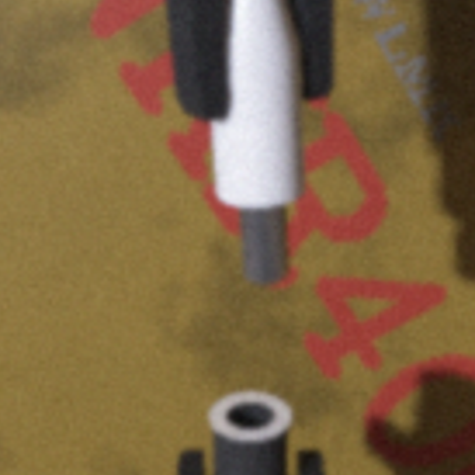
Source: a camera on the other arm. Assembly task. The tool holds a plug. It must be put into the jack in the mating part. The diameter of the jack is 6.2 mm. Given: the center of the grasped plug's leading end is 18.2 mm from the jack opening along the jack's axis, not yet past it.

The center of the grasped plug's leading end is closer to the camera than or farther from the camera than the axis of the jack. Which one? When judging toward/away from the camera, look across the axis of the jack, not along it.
Farther
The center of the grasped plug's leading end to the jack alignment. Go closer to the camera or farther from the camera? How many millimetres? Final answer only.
Closer, 2 mm
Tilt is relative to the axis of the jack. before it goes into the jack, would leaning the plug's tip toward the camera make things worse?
yes
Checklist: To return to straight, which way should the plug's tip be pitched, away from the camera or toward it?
The tip should be pitched 5.1° away from the camera.
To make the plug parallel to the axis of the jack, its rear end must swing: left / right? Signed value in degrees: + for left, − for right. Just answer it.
-3.1
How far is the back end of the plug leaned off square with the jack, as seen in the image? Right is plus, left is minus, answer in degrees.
-3.1°
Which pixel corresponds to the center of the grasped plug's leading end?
(266, 279)
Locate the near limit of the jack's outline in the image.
(250, 430)
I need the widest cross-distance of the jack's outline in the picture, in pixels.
50 px
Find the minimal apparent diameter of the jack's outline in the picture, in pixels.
29 px
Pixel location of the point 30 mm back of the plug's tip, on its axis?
(252, 27)
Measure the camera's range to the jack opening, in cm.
14.4 cm
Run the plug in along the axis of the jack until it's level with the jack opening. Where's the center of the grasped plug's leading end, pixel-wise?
(266, 405)
